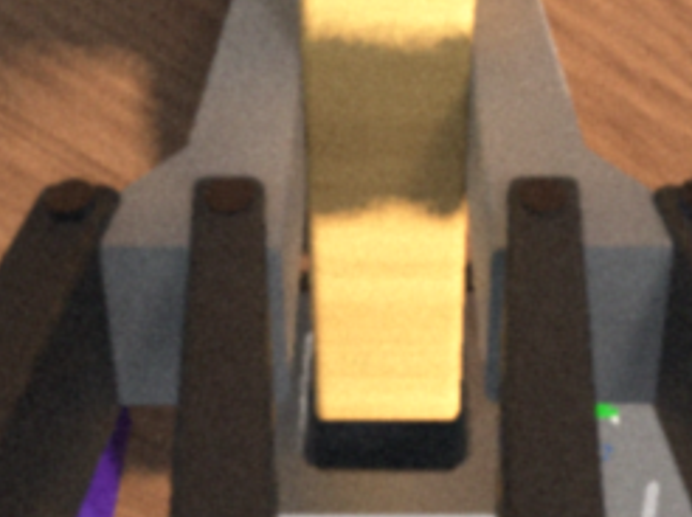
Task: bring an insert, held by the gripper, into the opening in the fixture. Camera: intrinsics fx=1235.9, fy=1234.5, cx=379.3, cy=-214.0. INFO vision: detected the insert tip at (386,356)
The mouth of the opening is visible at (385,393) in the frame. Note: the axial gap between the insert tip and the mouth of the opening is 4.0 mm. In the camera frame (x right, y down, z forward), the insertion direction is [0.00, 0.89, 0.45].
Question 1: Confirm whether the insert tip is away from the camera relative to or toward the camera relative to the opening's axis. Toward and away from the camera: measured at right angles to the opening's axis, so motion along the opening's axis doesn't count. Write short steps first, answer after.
Tip at (386,356), opening at (385,393)
Gap along the axis ≈ 4.0 mm
Pushed straight in, it lands at (386,375)
Its miss has a component of 17.5 px away from the camera
Scale that way ≈ 6.25 px/mm
Offset = 17.5 / 6.25 = 2.8 mm
=> away
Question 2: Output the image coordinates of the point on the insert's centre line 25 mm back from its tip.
(386,227)
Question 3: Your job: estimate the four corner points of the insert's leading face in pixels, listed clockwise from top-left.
(321,300), (451,300), (458,419), (314,419)
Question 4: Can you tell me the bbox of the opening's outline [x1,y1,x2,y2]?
[302, 327, 469, 467]
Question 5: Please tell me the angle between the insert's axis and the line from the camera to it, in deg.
38
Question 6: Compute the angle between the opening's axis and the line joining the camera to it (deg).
37
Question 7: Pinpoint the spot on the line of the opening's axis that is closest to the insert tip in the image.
(385,374)
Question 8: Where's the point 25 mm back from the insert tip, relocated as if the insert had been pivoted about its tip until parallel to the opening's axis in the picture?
(386,227)
